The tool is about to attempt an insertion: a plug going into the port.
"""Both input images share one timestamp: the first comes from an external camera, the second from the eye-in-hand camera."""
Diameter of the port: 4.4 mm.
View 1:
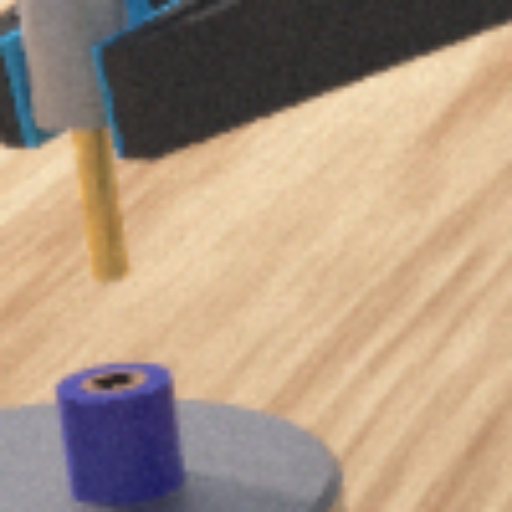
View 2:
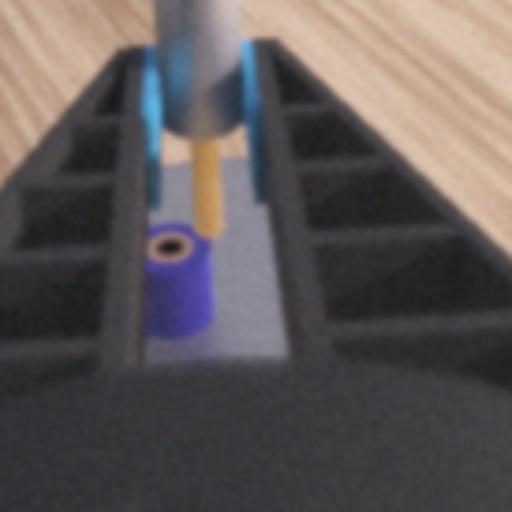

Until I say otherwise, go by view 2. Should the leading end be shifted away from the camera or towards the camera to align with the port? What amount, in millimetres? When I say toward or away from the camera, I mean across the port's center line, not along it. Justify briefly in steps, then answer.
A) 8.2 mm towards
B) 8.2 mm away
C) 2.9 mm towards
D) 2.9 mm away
View 2: leading end at (209, 232), port at (169, 247)
View 1: leading end at (111, 278), port at (113, 381)
Let g be the gap along the axis, d the offset away from view 2's camera, and s the offset to the right in view 2
s ≈ 5.6 mm
In view 2 it looks 1.6 mm out along the axis: 0.8 g + 0.6 d - 0.01 s = 1.6
In view 1 it looks 10.9 mm out along the axis: 0.95 g - 0.23 d + 0.21 s = 10.9
Solving: g = 8.2 mm, d = -8.2 mm
Answer: B
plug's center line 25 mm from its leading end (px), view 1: (79, 52)
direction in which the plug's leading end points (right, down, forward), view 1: [0.05, 0.95, 0.32]
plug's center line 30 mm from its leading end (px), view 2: (198, 37)
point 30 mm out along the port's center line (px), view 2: (156, 65)
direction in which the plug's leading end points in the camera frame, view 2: [0.04, 0.91, 0.40]
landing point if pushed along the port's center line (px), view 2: (211, 280)
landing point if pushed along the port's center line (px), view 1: (122, 351)
